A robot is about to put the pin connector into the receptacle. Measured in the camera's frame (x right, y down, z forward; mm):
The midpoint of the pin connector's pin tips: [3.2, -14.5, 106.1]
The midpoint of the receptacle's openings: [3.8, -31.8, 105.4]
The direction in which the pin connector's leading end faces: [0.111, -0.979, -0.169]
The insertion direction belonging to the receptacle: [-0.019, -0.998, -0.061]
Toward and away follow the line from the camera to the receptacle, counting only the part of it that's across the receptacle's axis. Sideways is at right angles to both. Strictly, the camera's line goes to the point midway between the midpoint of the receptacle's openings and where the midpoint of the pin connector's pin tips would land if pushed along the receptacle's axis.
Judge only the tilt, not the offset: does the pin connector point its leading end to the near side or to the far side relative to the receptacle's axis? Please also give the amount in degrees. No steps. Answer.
Near side, 6°
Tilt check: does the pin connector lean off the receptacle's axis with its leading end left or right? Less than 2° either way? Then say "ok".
Right
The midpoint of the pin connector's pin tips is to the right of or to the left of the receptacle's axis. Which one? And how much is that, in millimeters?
Left, 1 mm
